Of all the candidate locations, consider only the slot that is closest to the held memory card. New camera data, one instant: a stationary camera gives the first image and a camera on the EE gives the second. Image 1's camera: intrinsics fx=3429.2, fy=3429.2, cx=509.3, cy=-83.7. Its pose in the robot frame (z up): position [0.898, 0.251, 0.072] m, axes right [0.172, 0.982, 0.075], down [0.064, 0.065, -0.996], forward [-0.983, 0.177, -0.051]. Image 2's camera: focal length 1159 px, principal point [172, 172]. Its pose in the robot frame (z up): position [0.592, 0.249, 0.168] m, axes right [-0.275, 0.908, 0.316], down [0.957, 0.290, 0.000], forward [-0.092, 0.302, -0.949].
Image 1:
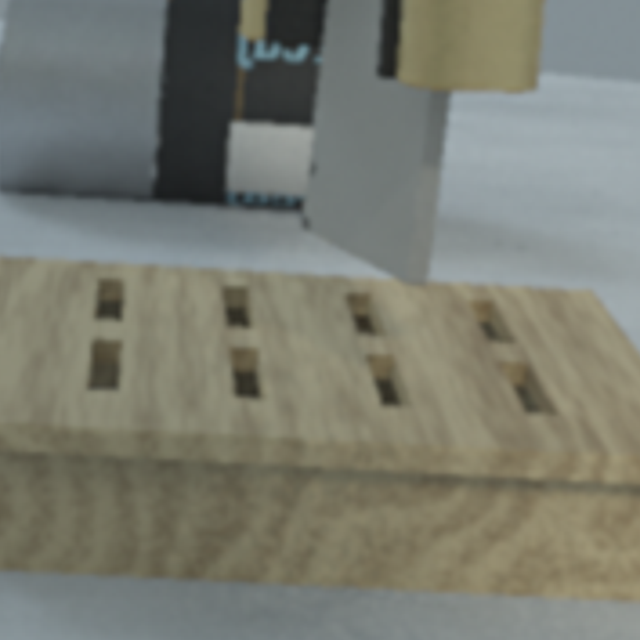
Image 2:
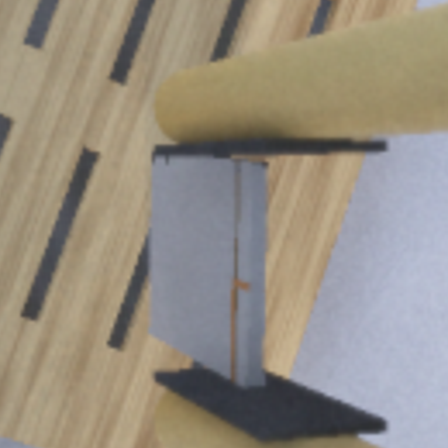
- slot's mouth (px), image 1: [387, 379]
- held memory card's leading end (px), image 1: [362, 256]
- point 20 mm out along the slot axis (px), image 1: [404, 162]
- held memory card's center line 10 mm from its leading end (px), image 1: [375, 150]
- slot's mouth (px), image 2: [145, 265]
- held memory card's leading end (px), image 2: [157, 242]
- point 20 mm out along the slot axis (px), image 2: [193, 277]
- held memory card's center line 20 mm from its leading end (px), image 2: [214, 261]
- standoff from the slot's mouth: 11 mm
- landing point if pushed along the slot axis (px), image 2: [134, 238]
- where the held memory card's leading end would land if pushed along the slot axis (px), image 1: [354, 371]

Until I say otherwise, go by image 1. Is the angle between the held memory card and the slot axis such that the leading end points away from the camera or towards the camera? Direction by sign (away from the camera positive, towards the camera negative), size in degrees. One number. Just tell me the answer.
+2

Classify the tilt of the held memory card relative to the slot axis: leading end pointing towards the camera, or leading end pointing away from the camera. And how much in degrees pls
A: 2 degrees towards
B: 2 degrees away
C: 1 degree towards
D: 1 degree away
B

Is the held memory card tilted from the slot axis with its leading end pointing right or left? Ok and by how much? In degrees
3 degrees left

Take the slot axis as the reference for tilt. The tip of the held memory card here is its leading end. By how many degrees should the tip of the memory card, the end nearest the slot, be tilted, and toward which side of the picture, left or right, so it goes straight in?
3° to the right

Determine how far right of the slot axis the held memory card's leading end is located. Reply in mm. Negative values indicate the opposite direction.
-3

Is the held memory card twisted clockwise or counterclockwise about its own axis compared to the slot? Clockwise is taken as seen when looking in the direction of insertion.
counterclockwise

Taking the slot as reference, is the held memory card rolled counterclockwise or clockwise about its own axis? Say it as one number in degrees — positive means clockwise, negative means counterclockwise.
-21

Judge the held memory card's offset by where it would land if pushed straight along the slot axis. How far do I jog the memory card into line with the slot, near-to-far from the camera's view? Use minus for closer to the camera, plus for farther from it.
-3 mm

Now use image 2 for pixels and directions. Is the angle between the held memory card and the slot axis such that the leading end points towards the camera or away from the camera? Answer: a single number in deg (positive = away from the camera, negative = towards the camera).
-2
